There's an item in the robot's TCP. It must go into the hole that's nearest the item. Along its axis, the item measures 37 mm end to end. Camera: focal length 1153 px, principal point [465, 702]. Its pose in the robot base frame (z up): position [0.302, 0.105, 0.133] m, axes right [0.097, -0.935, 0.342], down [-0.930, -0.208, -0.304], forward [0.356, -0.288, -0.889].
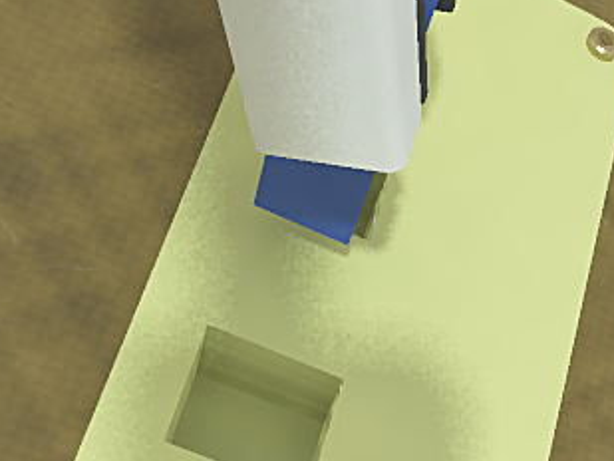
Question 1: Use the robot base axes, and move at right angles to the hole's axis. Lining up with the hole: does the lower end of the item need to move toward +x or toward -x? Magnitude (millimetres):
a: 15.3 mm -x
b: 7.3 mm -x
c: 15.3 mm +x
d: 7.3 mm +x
d
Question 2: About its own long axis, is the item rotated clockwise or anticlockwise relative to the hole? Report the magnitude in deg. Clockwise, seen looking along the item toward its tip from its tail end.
0°
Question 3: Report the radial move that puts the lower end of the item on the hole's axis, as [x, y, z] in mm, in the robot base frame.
[7.3, -2.9, 0.0]
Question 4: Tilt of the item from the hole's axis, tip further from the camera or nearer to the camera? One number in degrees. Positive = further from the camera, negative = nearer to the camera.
1
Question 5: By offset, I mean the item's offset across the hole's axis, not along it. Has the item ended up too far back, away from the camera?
No
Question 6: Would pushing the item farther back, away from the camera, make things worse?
No
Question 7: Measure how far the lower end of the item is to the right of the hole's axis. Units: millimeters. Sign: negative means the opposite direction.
-2.1
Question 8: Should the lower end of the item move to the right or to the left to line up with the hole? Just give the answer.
right
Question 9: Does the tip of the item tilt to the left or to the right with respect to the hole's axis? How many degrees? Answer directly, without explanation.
1° right
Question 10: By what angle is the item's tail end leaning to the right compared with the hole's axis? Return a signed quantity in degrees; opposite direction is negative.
-1
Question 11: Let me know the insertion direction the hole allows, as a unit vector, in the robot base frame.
[0.00, 0.00, -1.00]
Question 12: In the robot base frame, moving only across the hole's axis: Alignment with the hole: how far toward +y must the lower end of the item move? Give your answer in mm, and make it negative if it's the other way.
-2.9
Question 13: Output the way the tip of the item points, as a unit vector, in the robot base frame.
[0.01, -0.01, -1.00]
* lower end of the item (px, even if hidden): [312, 192]
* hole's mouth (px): [334, 184]
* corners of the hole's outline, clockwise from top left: [301, 130], [389, 170], [367, 238], [276, 198]
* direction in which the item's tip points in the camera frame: [-0.33, 0.29, 0.90]
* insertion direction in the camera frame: [-0.34, 0.30, 0.89]
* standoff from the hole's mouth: 5.1 mm
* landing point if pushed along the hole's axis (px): [303, 220]
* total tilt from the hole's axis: 1°
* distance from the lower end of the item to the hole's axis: 7.8 mm
